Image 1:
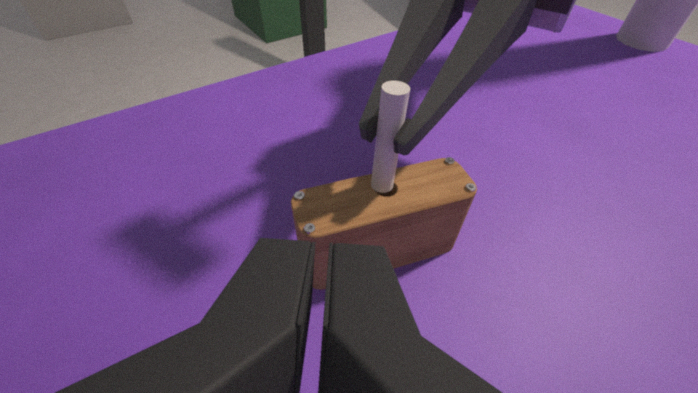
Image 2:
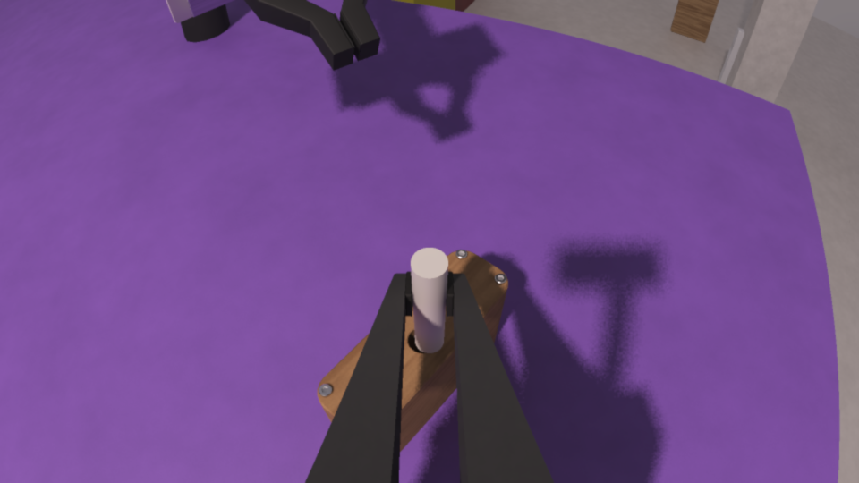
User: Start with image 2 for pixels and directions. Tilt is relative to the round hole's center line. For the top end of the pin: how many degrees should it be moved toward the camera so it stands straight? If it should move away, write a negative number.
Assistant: -2°
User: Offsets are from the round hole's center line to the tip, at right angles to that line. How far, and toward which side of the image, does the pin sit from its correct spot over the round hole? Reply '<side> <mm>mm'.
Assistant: right 3mm
